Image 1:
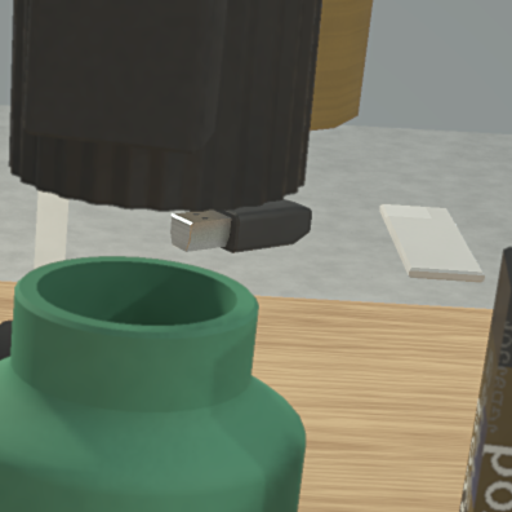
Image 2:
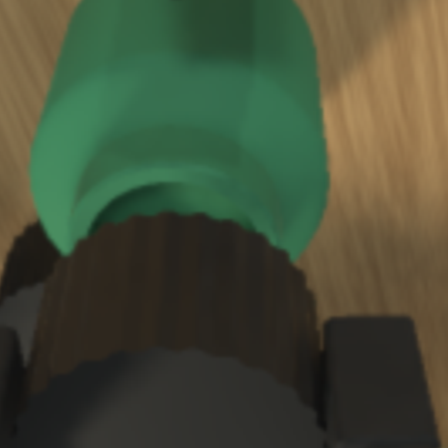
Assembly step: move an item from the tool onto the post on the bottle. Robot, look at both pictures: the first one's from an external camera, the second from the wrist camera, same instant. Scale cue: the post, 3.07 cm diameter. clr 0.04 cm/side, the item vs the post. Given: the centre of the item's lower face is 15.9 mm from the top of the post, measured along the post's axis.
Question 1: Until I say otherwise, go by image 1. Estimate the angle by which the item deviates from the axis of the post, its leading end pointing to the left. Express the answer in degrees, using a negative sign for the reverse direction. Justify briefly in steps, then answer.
Leading end at (156, 170)
10 mm back along its center line: (161, 87)
If it were straight, that would be at (163, 87)
The difference has a component of 1.8 px to the left
At about 8.5 px/mm, that's 1.8 / 8.5 = 0.2 mm
Its rear end leans asin(0.2 / 10) = 1° that way, so its leading end points to the right
Final answer: -1

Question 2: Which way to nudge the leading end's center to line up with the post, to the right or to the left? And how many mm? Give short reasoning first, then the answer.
Leading end at (156, 170), post at (136, 291)
Gap along the axis ≈ 15.9 mm
Pushed straight on, it lands at (146, 297)
Its miss has a component of 9.6 px to the right
Scale that way ≈ 8.06 px/mm
Offset = 9.6 / 8.06 = 1.2 mm
Final answer: Left, 1.2 mm

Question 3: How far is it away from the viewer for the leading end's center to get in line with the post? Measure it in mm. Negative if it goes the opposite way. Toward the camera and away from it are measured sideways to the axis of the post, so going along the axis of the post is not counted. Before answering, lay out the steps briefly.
Image 1: leading end at (156, 170), post at (136, 291)
Image 2: leading end at (179, 322), post at (173, 256)
Let g be the gap along the axis, d the offset away from image 1's camera, and s the offset to the right in image 1
s ≈ 1.2 mm
In image 1 it looks 14.5 mm out along the axis: 0.95 g + 0.31 d = 14.5
In image 2 it looks 1.5 mm across the axis (right is positive): -0.95 d - 0.31 s = 1.5
Solving: g = 15.9 mm, d = -2.0 mm
Final answer: +2.0
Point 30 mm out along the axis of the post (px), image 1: (156, 48)
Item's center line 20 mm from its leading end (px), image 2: (171, 440)
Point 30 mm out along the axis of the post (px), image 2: (160, 409)
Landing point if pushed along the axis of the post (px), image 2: (185, 247)

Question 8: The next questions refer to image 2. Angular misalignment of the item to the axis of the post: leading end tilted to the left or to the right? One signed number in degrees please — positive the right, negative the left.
0

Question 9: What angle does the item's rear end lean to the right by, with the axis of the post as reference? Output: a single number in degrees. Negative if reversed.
0
